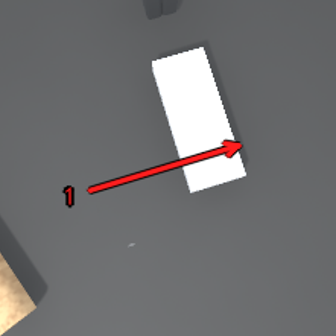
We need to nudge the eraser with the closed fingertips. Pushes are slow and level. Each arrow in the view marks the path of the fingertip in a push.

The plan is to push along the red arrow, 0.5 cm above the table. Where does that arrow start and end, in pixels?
From (90, 190) to (238, 145)

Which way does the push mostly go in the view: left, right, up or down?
right

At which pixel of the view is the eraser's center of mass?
(196, 120)

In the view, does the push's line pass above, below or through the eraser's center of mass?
Below it

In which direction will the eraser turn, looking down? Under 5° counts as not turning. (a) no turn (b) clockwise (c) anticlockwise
c
